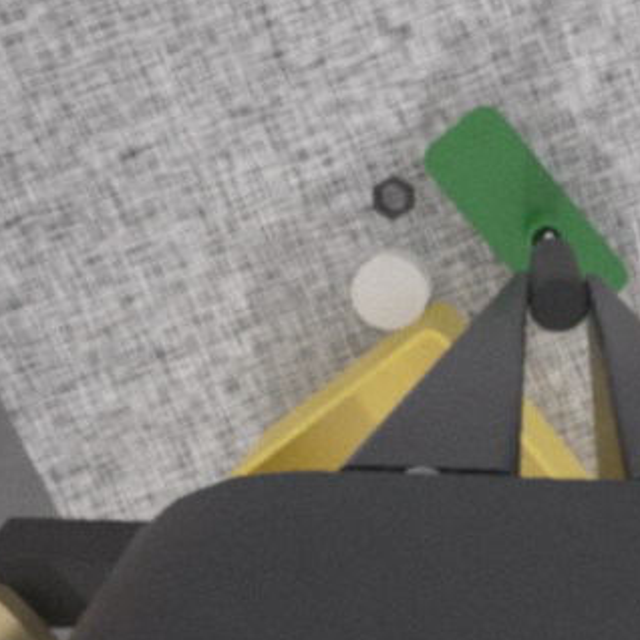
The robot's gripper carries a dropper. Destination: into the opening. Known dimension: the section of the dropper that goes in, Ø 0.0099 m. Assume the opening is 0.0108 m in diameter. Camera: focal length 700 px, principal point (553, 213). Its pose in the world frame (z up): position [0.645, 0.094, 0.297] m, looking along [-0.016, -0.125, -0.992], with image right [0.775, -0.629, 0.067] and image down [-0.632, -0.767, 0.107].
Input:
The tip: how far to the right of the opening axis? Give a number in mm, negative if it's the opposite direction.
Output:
0.2

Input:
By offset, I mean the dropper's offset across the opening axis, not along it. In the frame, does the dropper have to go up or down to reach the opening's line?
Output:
It has to go down in the frame.

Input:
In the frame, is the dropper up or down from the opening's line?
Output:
It's up from the line in the frame.

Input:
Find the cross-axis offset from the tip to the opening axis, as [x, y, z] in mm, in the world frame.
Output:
[-2.0, -2.1, 0.0]

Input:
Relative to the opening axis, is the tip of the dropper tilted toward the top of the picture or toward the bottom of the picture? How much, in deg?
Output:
1° up

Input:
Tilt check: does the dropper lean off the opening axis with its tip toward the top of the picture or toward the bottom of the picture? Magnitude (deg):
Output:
1° up

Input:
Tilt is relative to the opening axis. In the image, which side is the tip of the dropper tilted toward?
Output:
Right

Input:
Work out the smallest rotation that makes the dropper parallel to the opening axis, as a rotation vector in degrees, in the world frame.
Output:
[1, 2, 0]

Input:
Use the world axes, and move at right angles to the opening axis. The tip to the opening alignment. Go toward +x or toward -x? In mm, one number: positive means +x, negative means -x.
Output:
-2.0

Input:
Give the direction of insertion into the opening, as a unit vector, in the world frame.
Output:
[0.00, 0.00, -1.00]

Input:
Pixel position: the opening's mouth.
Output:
(546, 241)

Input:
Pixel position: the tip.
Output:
(549, 236)

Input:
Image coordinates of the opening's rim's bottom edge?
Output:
(546, 256)

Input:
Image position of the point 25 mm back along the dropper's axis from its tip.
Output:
(550, 249)

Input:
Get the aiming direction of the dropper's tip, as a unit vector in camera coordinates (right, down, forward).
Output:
[-0.03, -0.12, 0.99]

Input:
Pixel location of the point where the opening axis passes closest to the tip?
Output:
(548, 245)

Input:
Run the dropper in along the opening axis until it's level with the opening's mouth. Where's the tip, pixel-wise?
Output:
(547, 232)
